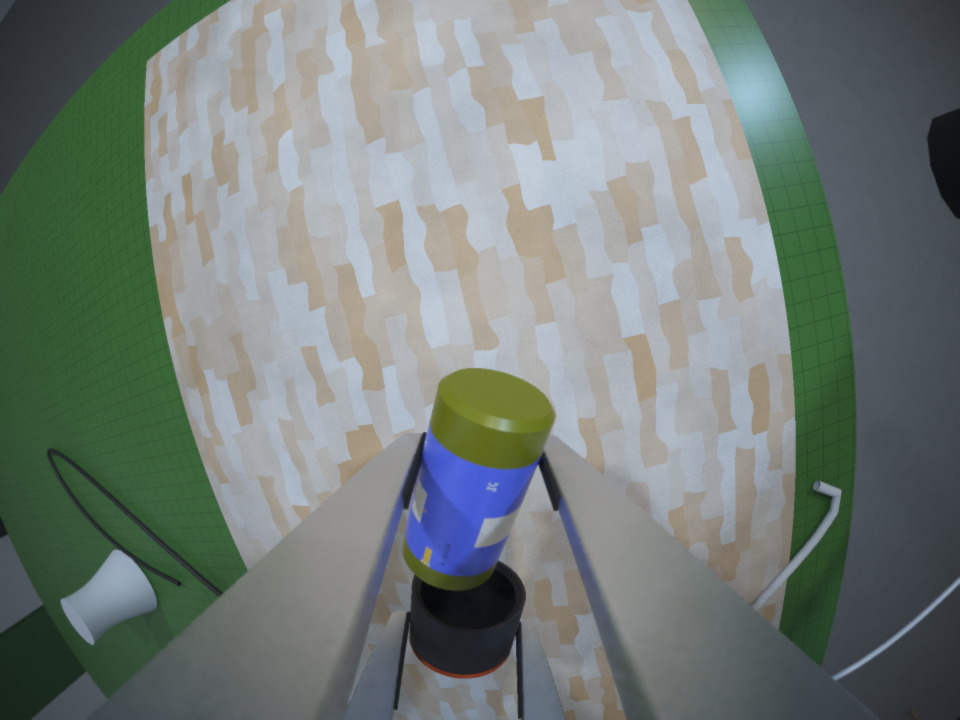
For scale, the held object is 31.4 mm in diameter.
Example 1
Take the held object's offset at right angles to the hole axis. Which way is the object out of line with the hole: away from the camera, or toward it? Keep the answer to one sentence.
It is out of line toward the camera.
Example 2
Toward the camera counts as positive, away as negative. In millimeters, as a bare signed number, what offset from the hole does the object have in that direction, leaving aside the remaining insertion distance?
1.4
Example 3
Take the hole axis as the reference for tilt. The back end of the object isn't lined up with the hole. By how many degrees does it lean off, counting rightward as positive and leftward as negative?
+7°
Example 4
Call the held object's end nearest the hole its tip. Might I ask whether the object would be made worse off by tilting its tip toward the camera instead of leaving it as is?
No
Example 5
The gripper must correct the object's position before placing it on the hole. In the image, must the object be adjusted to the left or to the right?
To the right
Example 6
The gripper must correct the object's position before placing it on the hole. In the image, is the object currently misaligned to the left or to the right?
To the left
